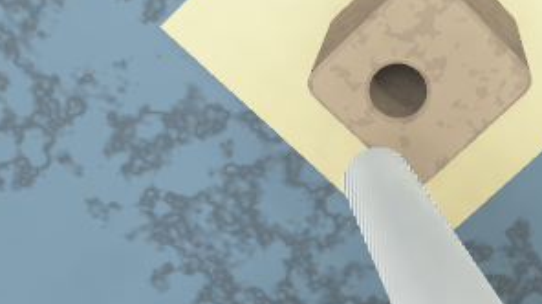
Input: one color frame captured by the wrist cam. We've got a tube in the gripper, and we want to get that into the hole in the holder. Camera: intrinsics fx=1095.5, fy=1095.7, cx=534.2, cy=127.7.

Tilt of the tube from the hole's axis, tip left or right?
Left

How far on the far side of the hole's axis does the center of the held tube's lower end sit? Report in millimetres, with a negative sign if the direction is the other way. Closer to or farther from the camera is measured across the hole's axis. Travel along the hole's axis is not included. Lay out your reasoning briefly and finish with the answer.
Tip at [376, 178], hole at [398, 92]
Gap along the axis ≈ 57.2 mm
Pushed straight in, it lands at [391, 75]
Its miss has a component of 15.9 px to the near side
Scale that way ≈ 4.66 px/mm
Offset = 15.9 / 4.66 = 3.4 mm
=> -3.4

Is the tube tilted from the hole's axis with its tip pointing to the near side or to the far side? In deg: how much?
Far side, 8°

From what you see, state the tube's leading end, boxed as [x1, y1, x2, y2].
[345, 148, 407, 208]

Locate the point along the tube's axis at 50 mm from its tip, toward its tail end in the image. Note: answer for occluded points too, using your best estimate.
[439, 294]

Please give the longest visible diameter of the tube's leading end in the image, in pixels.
62 px

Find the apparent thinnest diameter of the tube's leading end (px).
59 px

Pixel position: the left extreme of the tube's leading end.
[346, 176]

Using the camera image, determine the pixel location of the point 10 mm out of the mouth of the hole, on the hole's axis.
[396, 107]
